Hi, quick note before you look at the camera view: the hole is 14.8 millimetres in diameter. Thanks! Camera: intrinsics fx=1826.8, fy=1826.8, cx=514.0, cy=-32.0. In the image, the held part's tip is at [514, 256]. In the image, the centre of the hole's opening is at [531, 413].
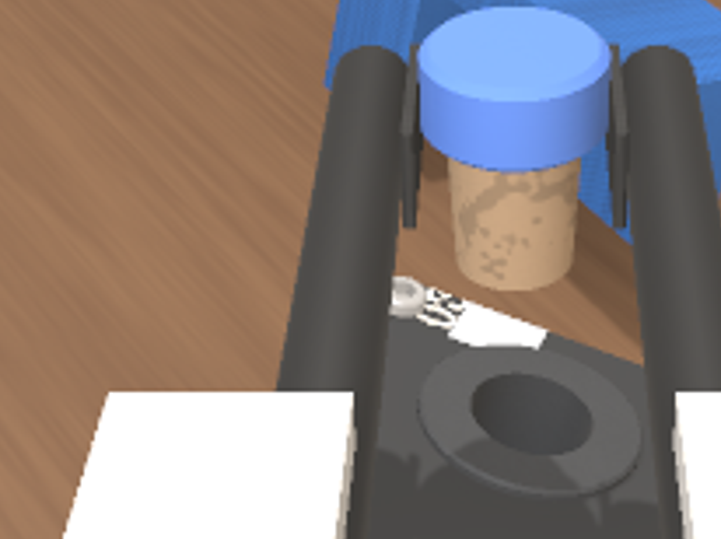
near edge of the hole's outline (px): [523, 452]
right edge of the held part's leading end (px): [572, 261]
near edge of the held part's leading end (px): [505, 290]
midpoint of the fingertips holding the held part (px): [514, 88]
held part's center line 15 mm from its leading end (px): [514, 138]
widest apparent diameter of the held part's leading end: 116 px
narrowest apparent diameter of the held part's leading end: 67 px
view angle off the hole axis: 53.1°
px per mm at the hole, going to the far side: 5.3
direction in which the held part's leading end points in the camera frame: [0.00, 0.90, 0.43]
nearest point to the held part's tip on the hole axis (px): [575, 244]
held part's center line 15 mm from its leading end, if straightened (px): [542, 139]
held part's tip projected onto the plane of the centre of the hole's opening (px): [473, 428]
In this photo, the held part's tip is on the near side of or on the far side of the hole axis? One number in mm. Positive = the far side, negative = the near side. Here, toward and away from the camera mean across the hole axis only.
-5
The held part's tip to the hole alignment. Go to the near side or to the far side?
far side
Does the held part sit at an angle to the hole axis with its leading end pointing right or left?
right
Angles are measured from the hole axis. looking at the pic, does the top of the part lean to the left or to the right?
left
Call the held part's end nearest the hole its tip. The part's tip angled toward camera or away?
away
